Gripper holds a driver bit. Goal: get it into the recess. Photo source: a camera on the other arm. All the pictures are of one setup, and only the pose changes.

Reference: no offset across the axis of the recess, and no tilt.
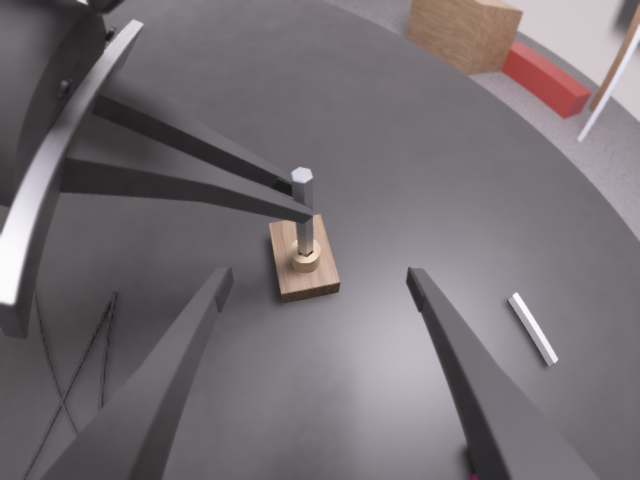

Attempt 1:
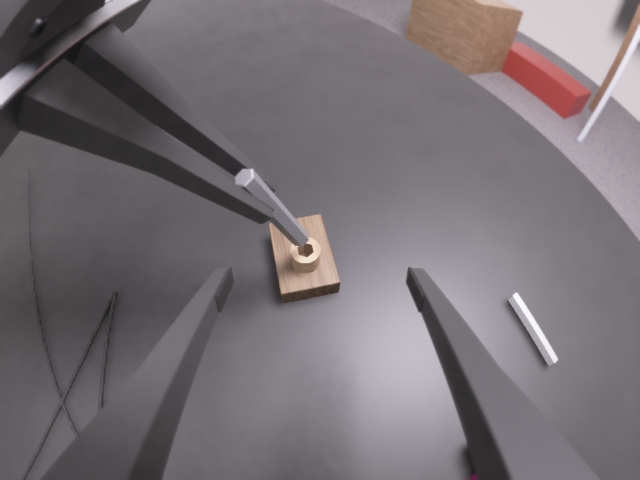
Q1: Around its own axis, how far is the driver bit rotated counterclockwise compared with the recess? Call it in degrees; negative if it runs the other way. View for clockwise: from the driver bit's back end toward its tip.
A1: 0
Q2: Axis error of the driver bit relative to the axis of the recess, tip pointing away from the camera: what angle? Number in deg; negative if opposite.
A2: 5
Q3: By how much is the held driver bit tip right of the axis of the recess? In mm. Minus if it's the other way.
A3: -1.6
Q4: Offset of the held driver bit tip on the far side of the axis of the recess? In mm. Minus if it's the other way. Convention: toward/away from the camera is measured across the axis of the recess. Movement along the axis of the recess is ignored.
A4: -1.1

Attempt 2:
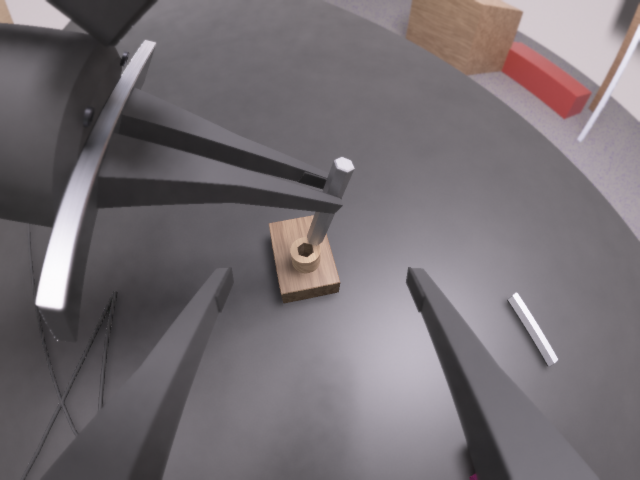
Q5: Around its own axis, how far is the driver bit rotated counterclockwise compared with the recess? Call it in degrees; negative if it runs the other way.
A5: 0
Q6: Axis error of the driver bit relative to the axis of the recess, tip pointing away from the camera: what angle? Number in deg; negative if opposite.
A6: -2
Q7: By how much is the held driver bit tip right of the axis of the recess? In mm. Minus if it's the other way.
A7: 4.5
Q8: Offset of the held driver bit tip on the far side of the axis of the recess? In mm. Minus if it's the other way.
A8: 3.8

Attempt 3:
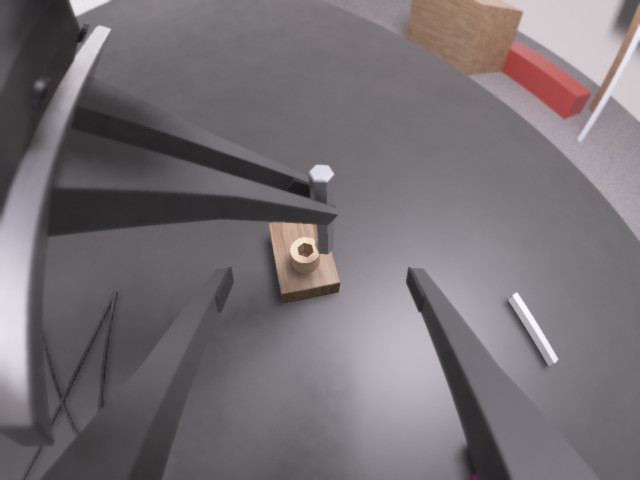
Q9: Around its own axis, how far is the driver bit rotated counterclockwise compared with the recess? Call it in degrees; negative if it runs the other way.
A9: 11
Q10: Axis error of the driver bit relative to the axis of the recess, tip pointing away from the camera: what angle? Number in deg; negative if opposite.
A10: 3
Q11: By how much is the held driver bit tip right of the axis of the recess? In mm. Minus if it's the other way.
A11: 8.9
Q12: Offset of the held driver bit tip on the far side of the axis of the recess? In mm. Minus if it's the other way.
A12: -5.3
